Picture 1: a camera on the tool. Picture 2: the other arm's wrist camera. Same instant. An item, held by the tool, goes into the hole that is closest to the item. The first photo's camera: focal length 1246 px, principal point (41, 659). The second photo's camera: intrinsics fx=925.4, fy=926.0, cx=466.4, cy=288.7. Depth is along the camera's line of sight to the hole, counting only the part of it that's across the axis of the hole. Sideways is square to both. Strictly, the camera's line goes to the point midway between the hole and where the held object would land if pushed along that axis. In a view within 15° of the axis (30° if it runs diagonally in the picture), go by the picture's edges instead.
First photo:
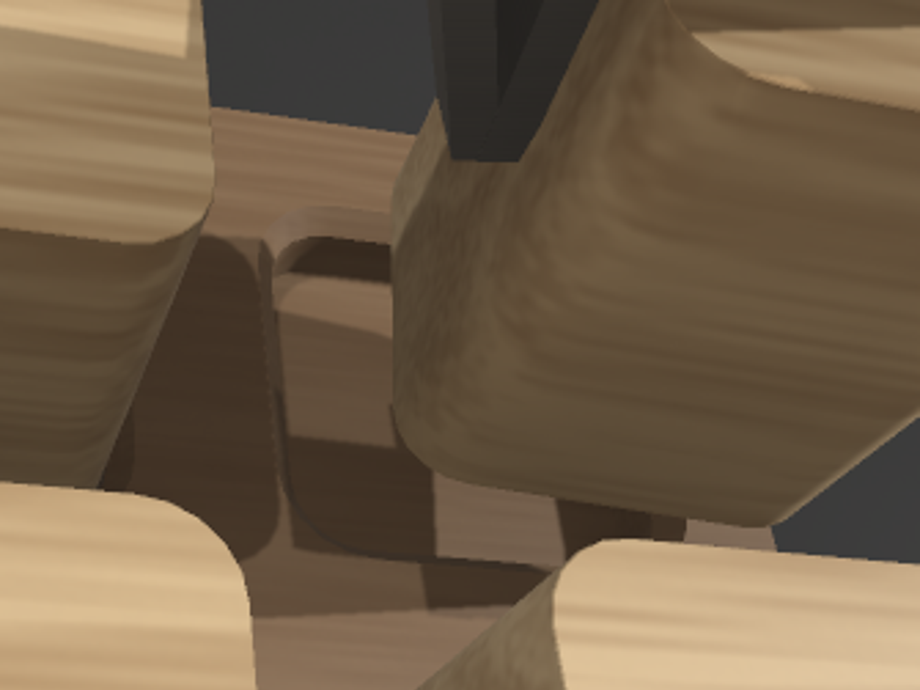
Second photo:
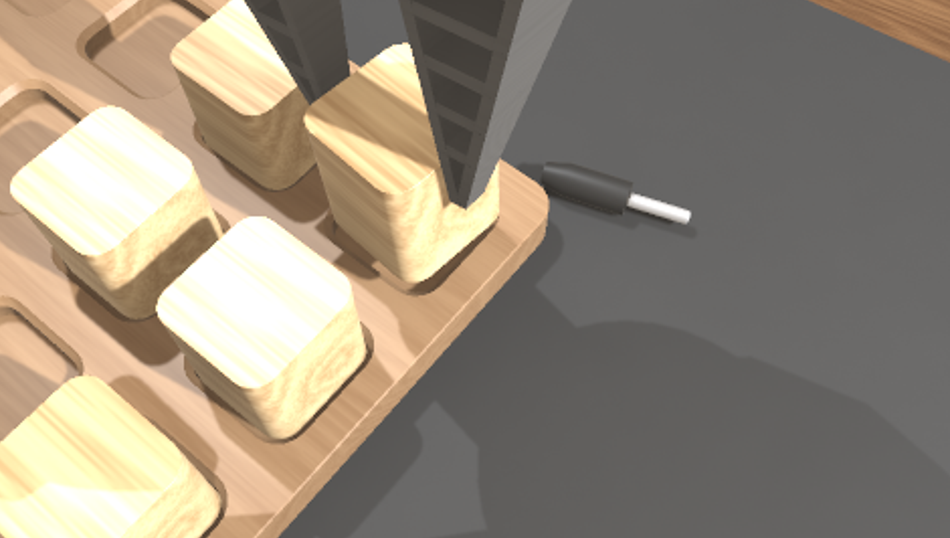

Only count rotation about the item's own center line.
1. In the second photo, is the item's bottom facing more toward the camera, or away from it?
Away
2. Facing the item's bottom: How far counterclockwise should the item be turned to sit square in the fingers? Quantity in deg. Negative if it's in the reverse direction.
-6
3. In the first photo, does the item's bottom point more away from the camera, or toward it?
Away
